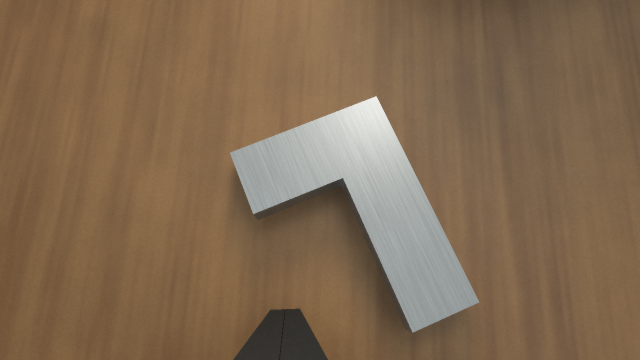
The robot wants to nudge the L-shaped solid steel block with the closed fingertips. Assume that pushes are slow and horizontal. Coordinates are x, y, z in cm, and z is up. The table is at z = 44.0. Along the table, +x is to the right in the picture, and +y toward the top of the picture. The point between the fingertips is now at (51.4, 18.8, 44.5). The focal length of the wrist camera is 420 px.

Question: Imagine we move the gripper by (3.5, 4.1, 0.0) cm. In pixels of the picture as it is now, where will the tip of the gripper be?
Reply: (394, 189)

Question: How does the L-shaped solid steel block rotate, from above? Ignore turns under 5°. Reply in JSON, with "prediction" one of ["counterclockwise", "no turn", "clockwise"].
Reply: {"prediction": "counterclockwise"}
